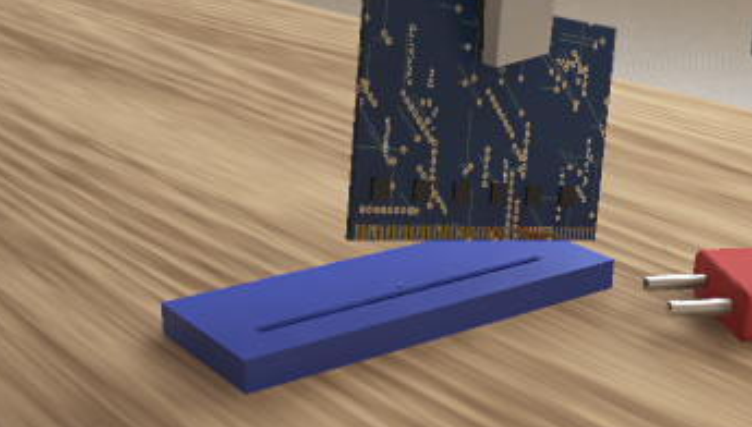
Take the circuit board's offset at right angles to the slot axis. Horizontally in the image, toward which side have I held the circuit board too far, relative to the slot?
The right.
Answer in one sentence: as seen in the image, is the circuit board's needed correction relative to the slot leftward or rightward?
Its needed correction is leftward.
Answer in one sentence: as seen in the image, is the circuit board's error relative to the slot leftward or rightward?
Its error is rightward.
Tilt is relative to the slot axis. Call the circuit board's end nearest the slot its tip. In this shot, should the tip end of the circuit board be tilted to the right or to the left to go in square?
It should be tilted to the right.
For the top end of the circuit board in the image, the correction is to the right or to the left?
left
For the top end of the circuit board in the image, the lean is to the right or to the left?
right
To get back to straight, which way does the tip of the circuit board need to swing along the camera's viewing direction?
Away from the camera
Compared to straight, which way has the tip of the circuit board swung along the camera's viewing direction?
Toward the camera
